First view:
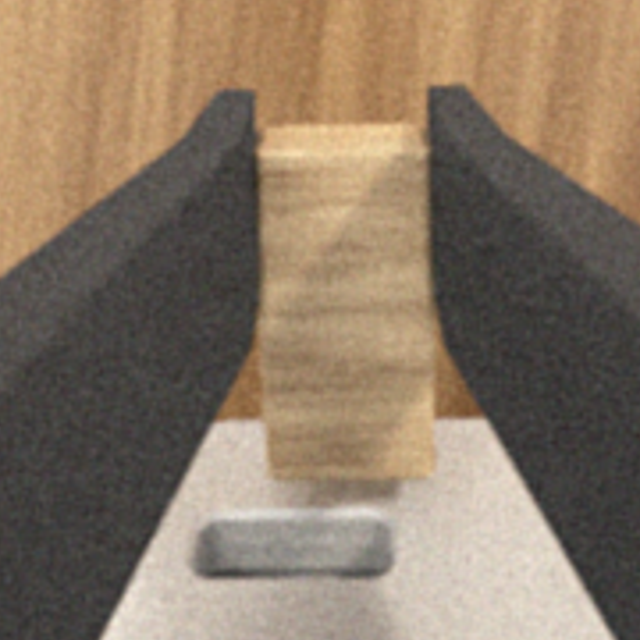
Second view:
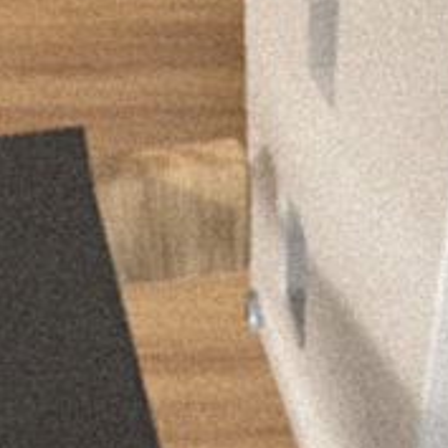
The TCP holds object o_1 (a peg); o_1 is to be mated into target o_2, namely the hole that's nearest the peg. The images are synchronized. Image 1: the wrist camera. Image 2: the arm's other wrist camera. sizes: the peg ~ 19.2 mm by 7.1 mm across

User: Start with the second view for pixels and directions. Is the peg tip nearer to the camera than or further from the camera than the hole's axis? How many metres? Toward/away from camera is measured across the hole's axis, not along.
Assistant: further, 0.0005 m
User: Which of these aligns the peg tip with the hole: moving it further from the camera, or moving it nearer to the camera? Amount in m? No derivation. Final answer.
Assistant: nearer, 0.0005 m
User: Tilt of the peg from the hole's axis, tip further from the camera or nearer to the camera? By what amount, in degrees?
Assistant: further, 1°
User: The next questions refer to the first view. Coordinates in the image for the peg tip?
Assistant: [350, 467]
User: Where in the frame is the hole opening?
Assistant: [292, 542]
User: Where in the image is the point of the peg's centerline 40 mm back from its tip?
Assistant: [342, 137]
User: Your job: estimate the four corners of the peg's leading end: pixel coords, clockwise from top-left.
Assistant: [279, 455], [421, 453], [424, 479], [277, 481]
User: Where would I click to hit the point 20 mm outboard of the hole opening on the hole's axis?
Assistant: [282, 376]
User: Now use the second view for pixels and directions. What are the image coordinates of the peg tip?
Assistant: [247, 204]
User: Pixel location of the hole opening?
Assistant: [292, 269]
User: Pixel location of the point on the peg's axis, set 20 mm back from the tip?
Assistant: [106, 222]
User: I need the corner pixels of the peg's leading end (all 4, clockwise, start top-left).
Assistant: [242, 145], [251, 165], [251, 261], [243, 240]
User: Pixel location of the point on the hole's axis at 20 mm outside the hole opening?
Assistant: [147, 289]
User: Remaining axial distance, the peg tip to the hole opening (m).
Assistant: 0.0043 m
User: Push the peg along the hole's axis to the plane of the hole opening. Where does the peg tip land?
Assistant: [277, 200]
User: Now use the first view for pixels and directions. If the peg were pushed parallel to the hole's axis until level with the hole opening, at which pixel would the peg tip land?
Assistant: [352, 500]
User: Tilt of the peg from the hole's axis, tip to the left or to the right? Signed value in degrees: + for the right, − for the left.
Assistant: -1
